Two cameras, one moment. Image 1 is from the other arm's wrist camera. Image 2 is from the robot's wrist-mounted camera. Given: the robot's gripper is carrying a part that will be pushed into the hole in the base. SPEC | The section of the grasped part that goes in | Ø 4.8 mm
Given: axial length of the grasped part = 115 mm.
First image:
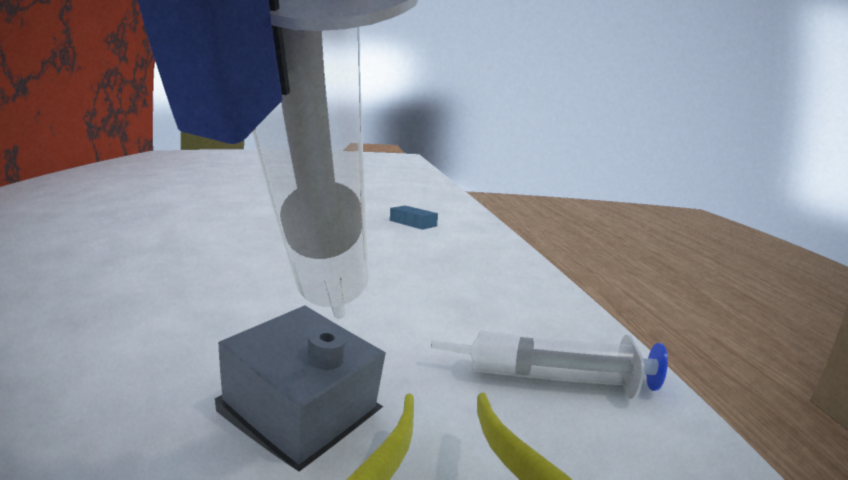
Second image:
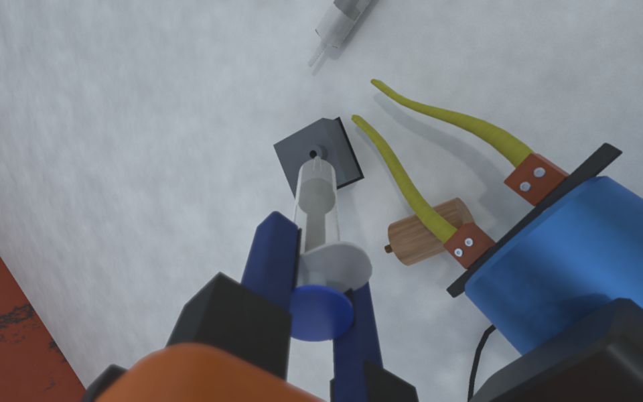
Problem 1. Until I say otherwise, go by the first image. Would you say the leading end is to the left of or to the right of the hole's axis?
Right

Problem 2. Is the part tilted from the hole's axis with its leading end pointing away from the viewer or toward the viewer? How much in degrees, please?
Away, 31°

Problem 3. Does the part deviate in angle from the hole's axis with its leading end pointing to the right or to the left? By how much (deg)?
Right, 9°

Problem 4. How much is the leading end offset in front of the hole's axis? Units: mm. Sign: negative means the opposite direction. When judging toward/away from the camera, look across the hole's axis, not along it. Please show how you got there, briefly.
The first image: leading end at (339, 313), hole at (327, 337)
The second image: leading end at (317, 158), hole at (313, 154)
Let g be the gap along the axis, d the offset away from the first image's camera, and s the offset to the right in the first image
s ≈ 3.2 mm
In the first image it looks 7.9 mm out along the axis: 0.82 g + 0.57 d - 0.01 s = 7.9
In the second image it looks 2.9 mm across the axis (down is positive): -0.5 d - 0.87 s = 2.9
Solving: g = 17.6 mm, d = -11.4 mm
Answer: 11.4
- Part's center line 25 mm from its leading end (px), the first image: (330, 268)
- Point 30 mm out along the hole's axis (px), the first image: (335, 260)
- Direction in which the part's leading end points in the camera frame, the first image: [-0.07, 0.61, 0.79]
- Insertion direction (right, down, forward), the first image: [-0.19, 0.92, 0.34]
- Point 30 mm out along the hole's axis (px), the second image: (290, 155)
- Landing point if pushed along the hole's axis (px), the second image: (328, 157)
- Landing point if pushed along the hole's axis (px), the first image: (334, 357)
